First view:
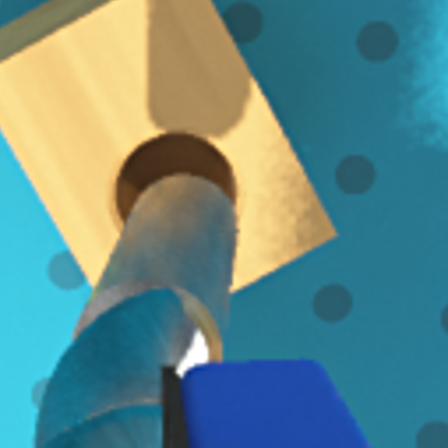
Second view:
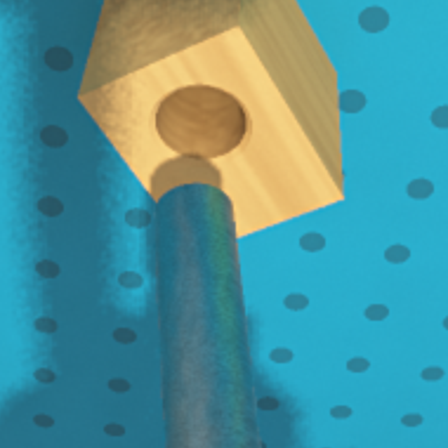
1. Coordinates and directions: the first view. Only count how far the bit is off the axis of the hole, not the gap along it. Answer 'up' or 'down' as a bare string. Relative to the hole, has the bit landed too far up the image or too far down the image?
up
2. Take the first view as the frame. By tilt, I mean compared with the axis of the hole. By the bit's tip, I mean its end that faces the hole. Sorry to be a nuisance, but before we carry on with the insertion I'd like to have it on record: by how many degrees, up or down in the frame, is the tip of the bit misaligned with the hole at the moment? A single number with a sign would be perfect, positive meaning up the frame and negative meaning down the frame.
-4°
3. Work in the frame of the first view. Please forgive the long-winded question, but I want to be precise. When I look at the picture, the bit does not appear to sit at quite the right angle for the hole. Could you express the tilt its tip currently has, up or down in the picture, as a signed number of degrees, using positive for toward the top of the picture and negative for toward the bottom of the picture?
-4°
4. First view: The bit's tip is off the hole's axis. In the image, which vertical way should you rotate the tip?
Up
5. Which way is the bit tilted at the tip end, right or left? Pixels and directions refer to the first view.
Right
